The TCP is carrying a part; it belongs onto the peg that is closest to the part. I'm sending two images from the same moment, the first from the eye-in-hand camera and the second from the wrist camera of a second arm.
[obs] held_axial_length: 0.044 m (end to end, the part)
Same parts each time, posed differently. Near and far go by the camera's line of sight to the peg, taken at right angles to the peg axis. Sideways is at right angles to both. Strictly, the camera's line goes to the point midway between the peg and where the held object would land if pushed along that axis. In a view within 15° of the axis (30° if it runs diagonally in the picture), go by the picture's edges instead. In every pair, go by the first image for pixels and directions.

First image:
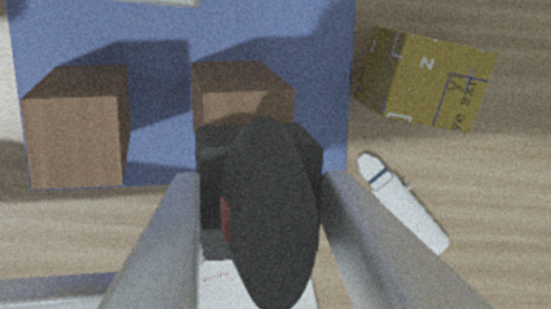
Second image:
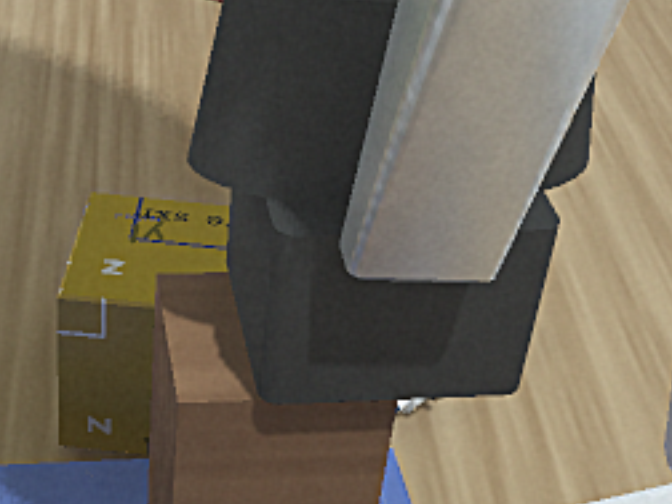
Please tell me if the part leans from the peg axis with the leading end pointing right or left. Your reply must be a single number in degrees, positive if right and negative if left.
0
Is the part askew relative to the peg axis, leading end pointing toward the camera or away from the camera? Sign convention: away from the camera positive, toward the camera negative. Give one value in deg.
0

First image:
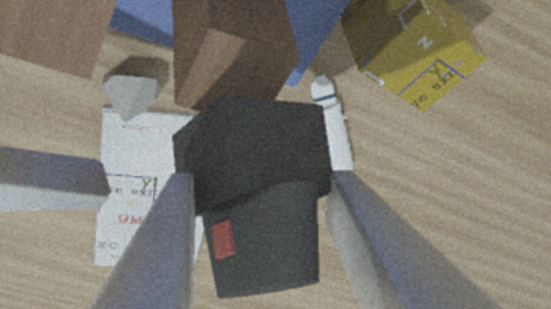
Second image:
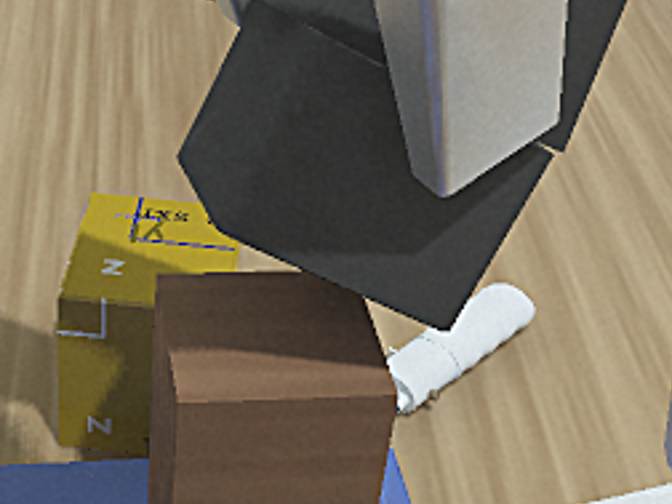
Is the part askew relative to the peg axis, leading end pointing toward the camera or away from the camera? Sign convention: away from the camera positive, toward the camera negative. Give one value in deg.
-30

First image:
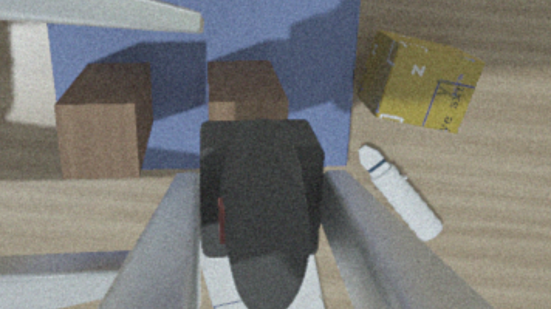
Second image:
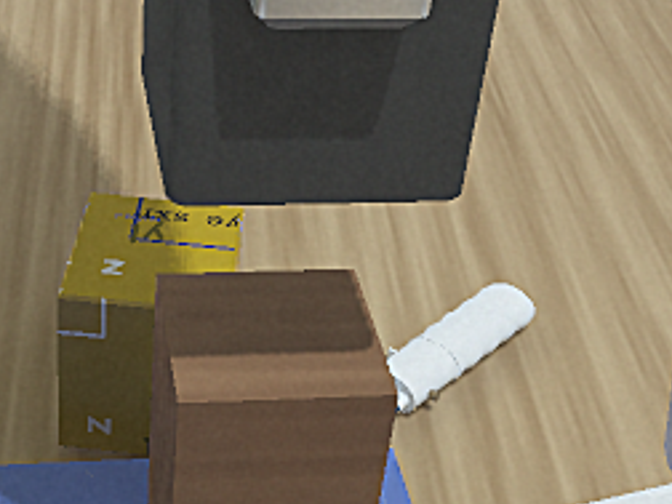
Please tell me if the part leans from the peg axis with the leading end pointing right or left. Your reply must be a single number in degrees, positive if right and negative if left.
0
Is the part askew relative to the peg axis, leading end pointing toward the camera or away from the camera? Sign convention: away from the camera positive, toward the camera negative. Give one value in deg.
0
